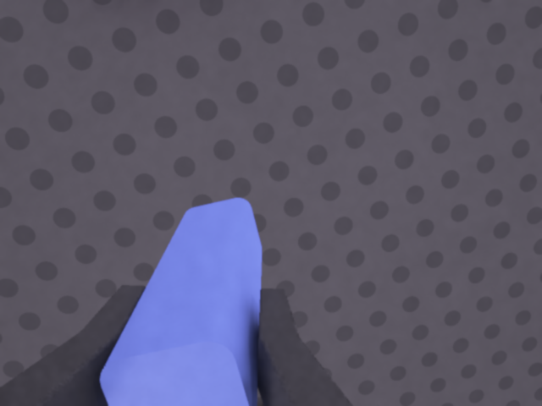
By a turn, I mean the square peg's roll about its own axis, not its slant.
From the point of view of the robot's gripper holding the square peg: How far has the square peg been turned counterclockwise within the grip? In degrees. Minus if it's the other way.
14.7
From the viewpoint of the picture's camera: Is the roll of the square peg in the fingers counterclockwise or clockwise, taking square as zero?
counterclockwise
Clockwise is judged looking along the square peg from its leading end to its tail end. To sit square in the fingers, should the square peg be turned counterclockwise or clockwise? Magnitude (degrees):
counterclockwise, 14.7°
